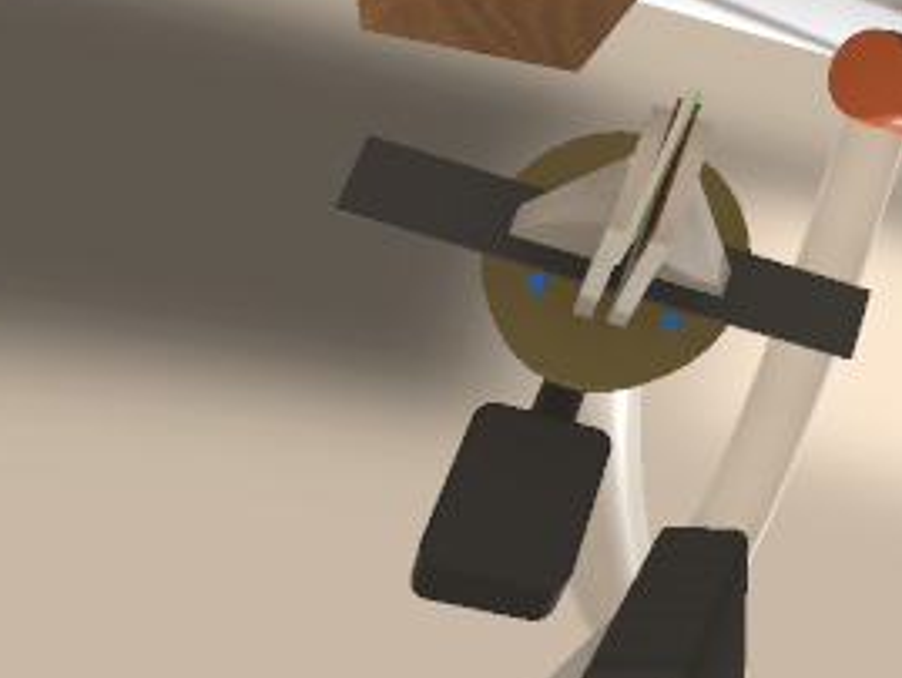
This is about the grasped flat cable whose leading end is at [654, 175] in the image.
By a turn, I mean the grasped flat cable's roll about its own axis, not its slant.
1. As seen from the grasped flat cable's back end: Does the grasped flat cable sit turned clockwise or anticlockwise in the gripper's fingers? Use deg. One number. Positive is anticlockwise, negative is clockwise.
4
